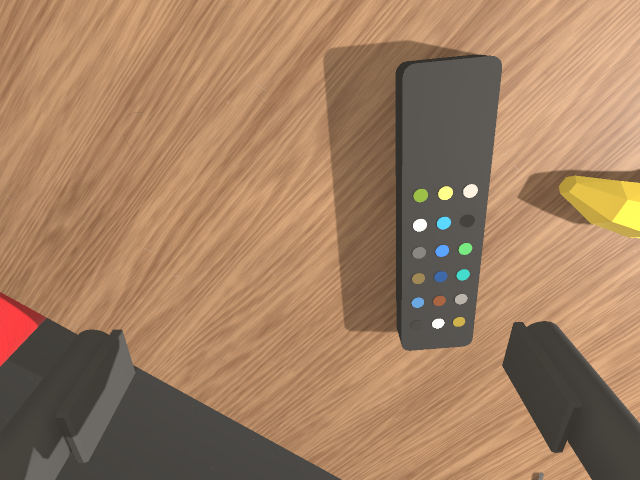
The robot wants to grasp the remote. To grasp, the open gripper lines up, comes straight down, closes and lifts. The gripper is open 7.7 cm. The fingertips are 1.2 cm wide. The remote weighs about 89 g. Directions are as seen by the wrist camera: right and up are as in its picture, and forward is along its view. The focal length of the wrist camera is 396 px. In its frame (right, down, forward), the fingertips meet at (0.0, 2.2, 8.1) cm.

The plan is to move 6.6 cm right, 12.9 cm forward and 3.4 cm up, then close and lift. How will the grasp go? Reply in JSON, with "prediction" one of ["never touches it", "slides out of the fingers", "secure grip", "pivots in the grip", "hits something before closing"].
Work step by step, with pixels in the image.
Open fingertips: (372, 218) and (517, 216)
Their height above the table: 0.6 cm
Way in: clear.
The fingers overlap it by 1.1 cm from their tips.
Width at the pads: 4.2 cm
Once gripped, the pads press on it head-on.
Weight: about 89 g
Center of mass: (438, 223), 0.3 cm horizontally from the middle of where it's gripped
The pads can hold that.
Answer: {"prediction": "secure grip"}

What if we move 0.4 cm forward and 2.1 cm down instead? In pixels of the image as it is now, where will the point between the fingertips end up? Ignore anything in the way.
(320, 440)
